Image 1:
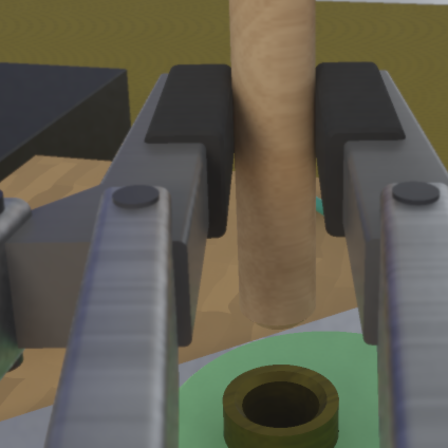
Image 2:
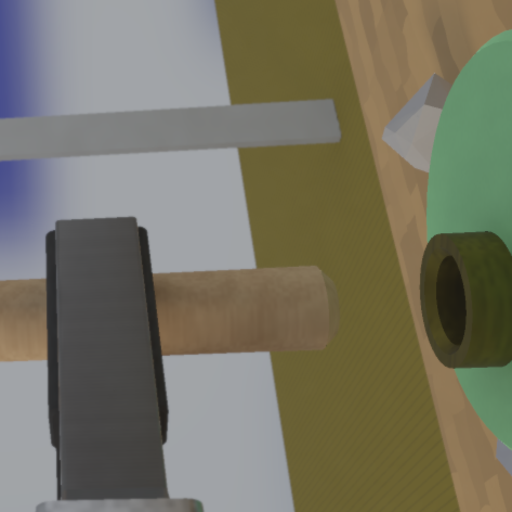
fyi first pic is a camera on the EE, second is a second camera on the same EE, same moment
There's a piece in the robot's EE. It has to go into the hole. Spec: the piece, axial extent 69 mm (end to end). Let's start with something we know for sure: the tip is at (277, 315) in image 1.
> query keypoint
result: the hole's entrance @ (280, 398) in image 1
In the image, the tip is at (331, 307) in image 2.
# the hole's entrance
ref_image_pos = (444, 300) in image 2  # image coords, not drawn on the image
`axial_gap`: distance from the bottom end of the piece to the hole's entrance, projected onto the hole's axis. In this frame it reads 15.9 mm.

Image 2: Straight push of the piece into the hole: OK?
Yes. It's lined up and straight, so slide it straight in.
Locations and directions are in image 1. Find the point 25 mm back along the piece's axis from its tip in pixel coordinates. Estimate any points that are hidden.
(275, 172)
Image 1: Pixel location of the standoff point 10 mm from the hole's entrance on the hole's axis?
(279, 346)
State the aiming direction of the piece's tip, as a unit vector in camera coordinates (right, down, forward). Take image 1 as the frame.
[0.02, 0.94, 0.34]
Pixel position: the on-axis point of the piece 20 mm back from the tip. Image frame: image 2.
(194, 312)
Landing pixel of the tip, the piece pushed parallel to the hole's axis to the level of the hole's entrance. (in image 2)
(444, 302)
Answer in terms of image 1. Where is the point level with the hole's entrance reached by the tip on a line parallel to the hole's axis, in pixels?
(279, 398)
